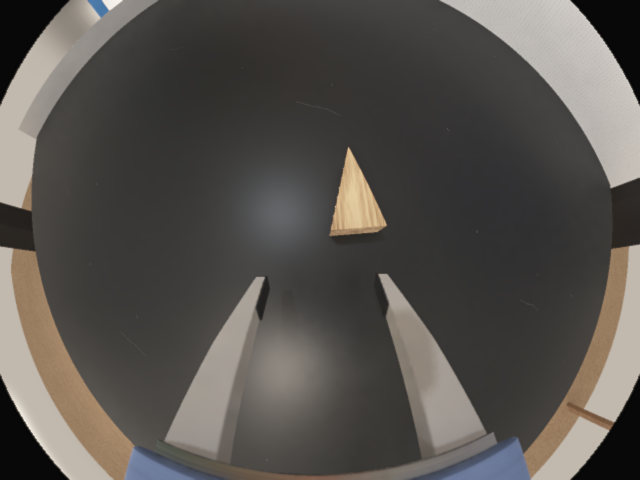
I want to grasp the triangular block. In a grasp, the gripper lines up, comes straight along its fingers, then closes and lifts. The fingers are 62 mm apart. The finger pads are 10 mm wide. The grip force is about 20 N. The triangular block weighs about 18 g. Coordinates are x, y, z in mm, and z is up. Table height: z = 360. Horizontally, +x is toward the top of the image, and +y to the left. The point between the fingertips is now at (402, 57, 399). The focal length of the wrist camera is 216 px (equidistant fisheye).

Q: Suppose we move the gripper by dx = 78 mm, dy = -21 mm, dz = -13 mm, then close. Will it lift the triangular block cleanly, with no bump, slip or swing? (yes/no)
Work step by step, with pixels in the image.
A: Open fingertips: (307, 166) and (393, 167)
Their height above the table: 26 mm
Way in: clear.
The fingers overlap it by 5 mm from their tips.
Width at the pads: 13 mm
Once gripped, the pads press on it about 20° from head-on.
Weight: about 18 g
Center of mass: (353, 203)
The pads can hold that.
Answer: yes
